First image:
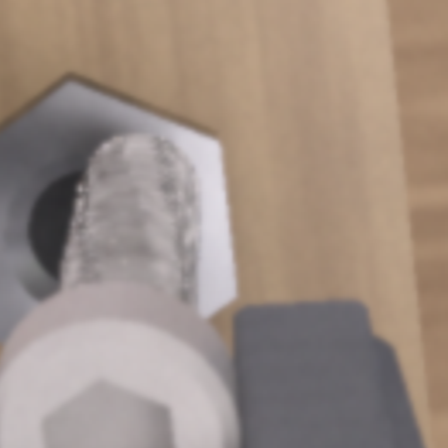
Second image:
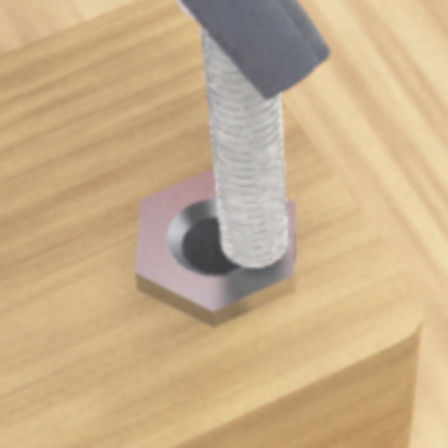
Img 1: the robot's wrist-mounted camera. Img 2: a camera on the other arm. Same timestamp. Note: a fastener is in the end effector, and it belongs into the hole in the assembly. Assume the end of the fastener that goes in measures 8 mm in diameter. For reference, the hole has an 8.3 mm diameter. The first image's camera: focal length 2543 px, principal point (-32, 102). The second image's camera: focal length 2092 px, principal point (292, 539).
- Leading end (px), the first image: (140, 189)
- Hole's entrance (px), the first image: (90, 236)
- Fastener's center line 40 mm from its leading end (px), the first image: (115, 403)
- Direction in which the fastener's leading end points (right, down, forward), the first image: [0.10, -0.24, 0.97]
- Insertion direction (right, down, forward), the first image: [0.04, -0.22, 0.98]
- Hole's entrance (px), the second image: (216, 237)
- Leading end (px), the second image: (255, 242)
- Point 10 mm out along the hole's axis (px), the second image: (214, 182)
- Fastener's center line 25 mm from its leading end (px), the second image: (243, 87)
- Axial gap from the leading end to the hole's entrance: 1.2 mm
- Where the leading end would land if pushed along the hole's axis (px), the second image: (255, 249)
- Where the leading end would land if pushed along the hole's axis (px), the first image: (139, 184)

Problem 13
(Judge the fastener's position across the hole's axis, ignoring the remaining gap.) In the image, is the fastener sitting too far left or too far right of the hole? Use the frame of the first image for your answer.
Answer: Right

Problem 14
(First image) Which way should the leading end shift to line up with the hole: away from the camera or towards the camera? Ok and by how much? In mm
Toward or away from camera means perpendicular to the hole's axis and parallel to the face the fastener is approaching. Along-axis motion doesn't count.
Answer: Away, 3.3 mm

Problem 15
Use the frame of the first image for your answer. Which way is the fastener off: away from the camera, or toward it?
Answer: toward

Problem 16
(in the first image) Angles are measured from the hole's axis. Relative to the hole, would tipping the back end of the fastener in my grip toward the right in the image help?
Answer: Yes
